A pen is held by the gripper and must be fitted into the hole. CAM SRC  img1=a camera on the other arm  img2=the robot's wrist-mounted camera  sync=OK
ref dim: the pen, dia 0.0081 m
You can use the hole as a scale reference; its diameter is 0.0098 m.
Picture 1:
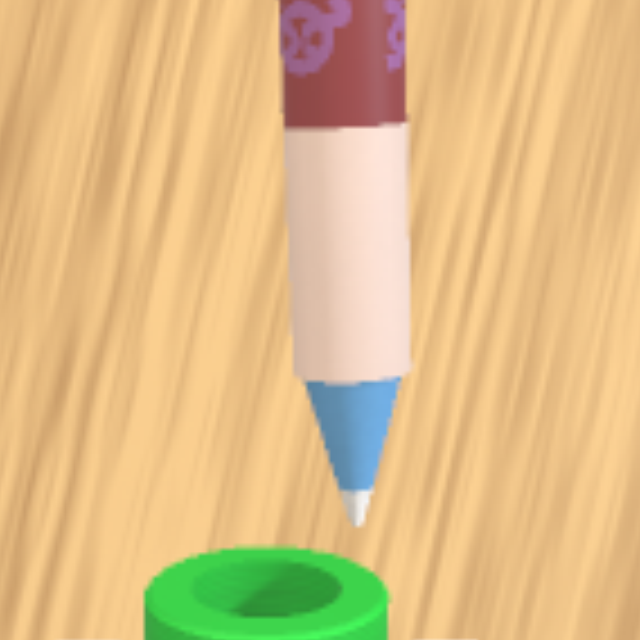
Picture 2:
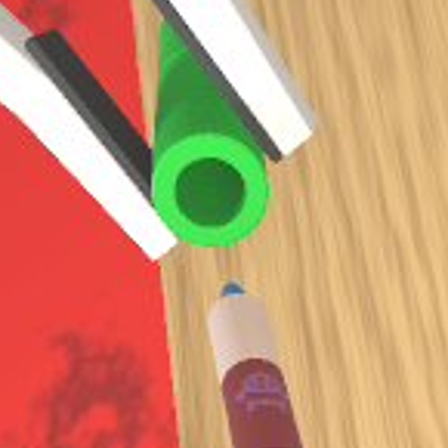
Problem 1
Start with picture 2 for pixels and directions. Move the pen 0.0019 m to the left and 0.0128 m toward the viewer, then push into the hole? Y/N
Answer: No. Swing the pen's back end 4.9 degrees to the left and 2.0 degrees toward the viewer, pivoting on its leading end. Then make that move, and guide it straight in.
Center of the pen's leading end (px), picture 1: (356, 524)
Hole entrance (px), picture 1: (266, 587)
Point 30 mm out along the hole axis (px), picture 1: (266, 99)
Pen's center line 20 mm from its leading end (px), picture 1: (348, 232)
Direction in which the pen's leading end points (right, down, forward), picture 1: [0.05, 0.95, 0.32]
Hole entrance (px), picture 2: (210, 193)
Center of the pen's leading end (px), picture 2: (228, 280)
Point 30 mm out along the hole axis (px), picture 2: (214, 298)
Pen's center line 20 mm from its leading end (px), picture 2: (246, 356)
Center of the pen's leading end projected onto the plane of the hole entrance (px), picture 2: (228, 280)
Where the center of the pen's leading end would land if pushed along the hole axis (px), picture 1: (356, 527)
